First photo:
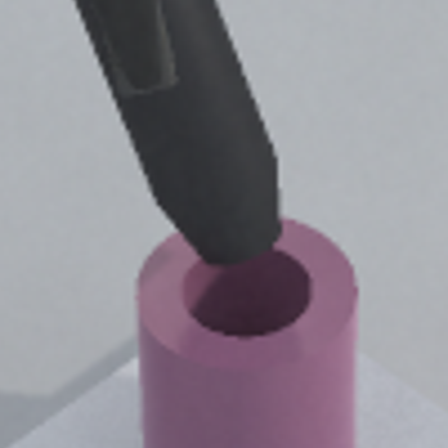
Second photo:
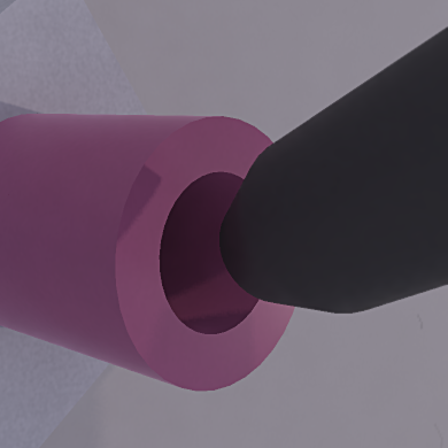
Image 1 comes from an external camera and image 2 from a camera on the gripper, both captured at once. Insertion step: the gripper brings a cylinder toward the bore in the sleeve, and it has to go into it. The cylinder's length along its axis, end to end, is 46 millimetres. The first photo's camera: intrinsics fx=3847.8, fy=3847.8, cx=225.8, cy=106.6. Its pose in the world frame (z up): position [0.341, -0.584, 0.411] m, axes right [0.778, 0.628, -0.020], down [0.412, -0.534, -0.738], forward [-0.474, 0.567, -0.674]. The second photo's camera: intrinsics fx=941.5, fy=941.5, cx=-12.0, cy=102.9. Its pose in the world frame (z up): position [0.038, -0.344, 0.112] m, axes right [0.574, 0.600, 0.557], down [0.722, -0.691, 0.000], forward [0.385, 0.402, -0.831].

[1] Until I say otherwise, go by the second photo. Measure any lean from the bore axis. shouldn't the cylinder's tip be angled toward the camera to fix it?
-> yes

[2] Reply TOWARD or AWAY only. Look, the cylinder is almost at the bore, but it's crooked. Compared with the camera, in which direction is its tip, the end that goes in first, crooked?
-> AWAY

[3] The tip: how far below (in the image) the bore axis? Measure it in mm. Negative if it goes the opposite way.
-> -1.3

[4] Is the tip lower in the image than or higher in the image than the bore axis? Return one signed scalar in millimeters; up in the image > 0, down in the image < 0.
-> +1.3

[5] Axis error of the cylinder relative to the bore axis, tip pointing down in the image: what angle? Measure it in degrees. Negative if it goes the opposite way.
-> +19

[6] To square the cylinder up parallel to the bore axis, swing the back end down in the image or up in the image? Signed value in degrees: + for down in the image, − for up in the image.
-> +19
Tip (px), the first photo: (242, 245)
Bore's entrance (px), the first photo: (246, 290)
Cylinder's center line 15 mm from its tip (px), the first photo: (204, 148)
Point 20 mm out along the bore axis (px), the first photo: (244, 183)
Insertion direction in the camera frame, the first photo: [0.02, 0.74, 0.67]
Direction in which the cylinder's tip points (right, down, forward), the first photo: [0.34, 0.88, 0.33]
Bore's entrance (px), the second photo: (218, 252)
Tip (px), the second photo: (268, 248)
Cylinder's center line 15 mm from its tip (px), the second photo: (354, 207)
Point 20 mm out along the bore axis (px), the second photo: (381, 281)
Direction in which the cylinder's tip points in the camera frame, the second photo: [-0.26, 0.39, 0.89]
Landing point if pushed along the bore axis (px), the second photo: (216, 240)
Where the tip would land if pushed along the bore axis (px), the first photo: (243, 283)
